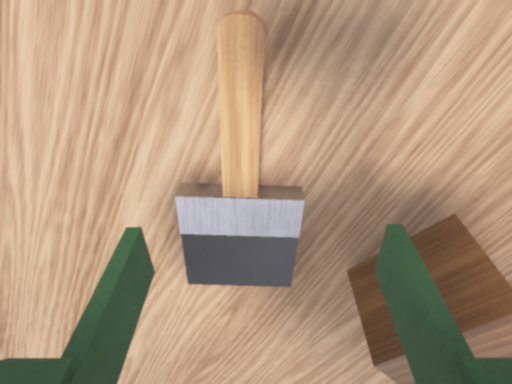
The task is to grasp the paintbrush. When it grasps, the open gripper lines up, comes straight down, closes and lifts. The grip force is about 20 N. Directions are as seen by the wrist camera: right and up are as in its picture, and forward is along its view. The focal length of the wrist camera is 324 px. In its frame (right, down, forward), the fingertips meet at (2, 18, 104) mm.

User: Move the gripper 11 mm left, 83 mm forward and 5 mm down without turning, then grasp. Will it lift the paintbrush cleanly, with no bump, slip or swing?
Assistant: Yes.

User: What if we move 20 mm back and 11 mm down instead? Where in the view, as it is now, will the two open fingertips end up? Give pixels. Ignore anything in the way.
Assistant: (124, 304) and (408, 303)

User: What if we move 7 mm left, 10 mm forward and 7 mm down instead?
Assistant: (138, 263) and (348, 261)

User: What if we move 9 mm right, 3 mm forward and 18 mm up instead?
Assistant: (180, 193) and (403, 190)

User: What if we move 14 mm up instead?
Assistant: (149, 205) and (379, 202)

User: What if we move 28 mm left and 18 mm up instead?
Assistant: (64, 193) and (292, 190)

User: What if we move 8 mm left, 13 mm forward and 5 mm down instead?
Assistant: (138, 256) and (343, 254)

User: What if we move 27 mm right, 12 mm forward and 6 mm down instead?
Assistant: (234, 257) and (440, 256)
